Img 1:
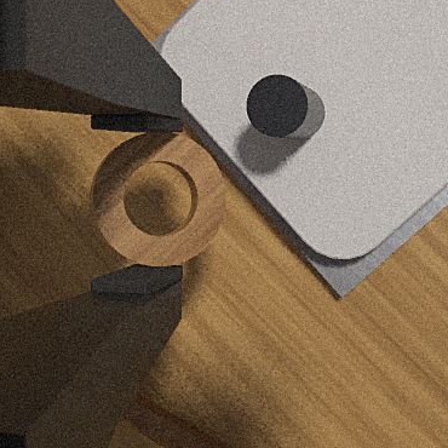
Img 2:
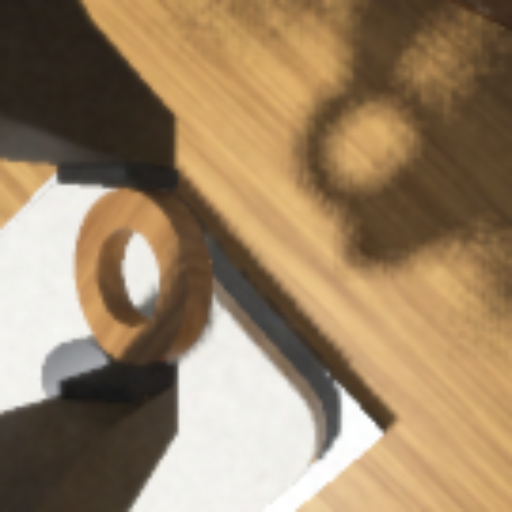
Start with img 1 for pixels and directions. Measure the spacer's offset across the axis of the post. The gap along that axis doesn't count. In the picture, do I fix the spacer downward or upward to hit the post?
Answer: Fix it upward in the picture.
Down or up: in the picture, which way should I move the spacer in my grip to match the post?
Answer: up
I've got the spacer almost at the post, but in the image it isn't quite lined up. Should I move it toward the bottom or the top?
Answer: top
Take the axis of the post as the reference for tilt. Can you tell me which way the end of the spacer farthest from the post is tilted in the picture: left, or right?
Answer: Right
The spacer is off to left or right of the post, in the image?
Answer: Left
